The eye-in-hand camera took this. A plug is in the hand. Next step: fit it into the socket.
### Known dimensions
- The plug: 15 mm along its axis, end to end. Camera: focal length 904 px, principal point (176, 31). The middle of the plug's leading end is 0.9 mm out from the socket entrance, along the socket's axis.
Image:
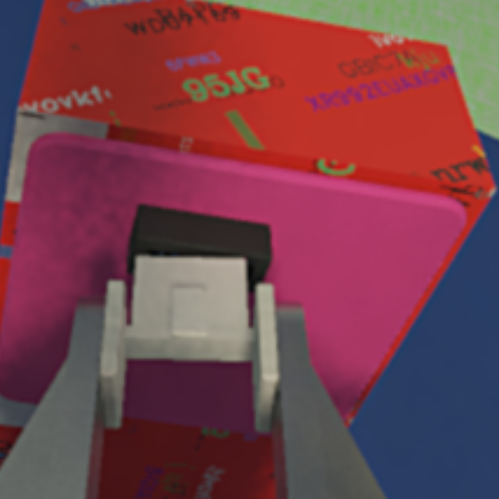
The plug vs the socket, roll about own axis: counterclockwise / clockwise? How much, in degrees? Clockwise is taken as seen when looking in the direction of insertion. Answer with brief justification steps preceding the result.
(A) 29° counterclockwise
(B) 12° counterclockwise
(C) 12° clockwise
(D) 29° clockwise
Across its leading end, its midline runs from (136, 264) to (245, 266)
Matched to the socket, that would run from (137, 257) to (243, 273)
So it's rolled about 12° counterclockwise
Final answer: B
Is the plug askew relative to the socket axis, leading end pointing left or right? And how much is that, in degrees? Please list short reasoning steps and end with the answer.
Leading end at (190, 265)
10 mm back along its center line: (189, 320)
If it were straight, that would be at (189, 320)
The difference has a component of 0.0 px right
At about 6.77 px/mm, that's 0.0 / 6.77 = 0.0 mm
Its rear end leans asin(0.0 / 10) = 0° that way
Final answer: 0°
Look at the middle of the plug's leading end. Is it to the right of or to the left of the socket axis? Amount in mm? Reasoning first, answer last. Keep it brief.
Leading end at (190, 265), socket at (198, 267)
Gap along the axis ≈ 0.9 mm
Pushed straight in, it lands at (190, 260)
Its miss has a component of 8.0 px left
Scale that way ≈ 6.33 px/mm
Offset = 8.0 / 6.33 = 1.3 mm
Final answer: Left, 1.3 mm
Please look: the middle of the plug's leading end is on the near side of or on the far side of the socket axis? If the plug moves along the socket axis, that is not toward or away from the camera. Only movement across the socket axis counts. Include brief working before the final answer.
Leading end at (190, 265), socket at (198, 267)
Gap along the axis ≈ 0.9 mm
Pushed straight in, it lands at (190, 260)
Its miss has a component of 6.1 px to the near side
Scale that way ≈ 4.04 px/mm
Offset = 6.1 / 4.04 = 1.5 mm
Final answer: Near side
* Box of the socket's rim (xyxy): [142, 249, 255, 284]
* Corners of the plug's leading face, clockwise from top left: (136, 255), (245, 257), (244, 276), (136, 273)
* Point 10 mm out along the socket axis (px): (198, 321)
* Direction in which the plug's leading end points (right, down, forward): [0.03, -0.61, 0.79]
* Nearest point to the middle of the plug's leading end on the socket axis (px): (198, 271)
